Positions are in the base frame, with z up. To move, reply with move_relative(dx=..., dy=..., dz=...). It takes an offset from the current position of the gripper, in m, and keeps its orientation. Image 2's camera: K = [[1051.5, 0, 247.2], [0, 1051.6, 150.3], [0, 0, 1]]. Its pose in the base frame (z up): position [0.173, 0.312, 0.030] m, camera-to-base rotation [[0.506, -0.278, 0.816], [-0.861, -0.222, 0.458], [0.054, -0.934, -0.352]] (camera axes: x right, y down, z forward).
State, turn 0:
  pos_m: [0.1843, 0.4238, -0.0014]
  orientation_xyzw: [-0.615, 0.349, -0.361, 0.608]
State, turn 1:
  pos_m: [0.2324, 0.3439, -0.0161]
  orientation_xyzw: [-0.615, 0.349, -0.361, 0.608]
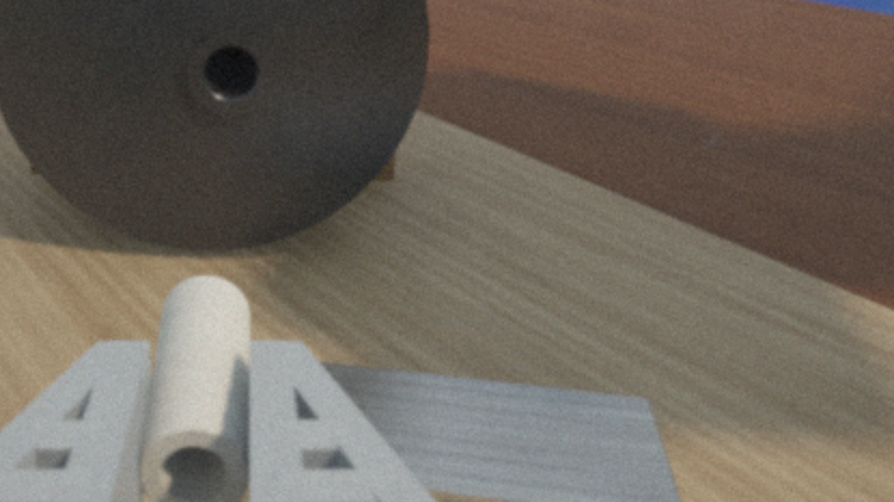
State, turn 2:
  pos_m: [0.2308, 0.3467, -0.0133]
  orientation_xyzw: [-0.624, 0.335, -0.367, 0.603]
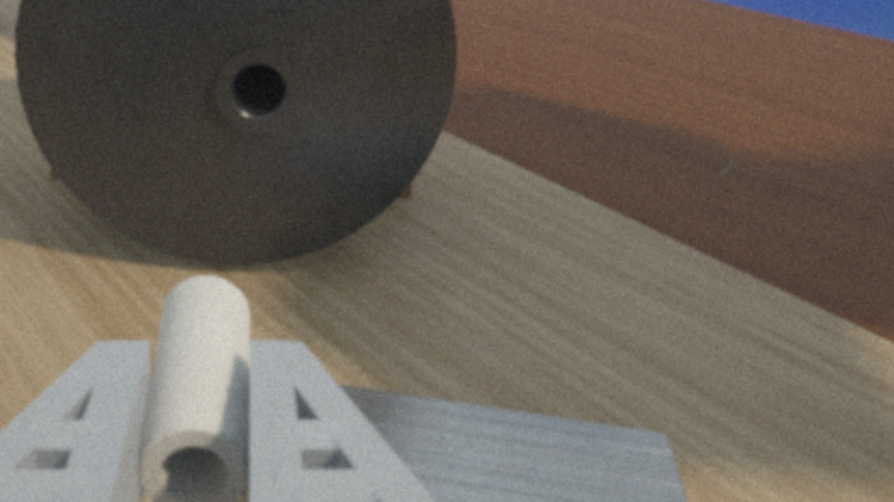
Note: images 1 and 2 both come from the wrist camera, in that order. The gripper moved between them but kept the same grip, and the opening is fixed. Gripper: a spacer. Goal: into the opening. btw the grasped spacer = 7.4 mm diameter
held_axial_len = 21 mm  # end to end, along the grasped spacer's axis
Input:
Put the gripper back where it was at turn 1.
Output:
move_relative(dx=0.0016, dy=-0.0028, dz=-0.0028)
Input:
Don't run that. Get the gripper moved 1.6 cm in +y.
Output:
move_relative(dx=0.0000, dy=0.0160, dz=0.0000)
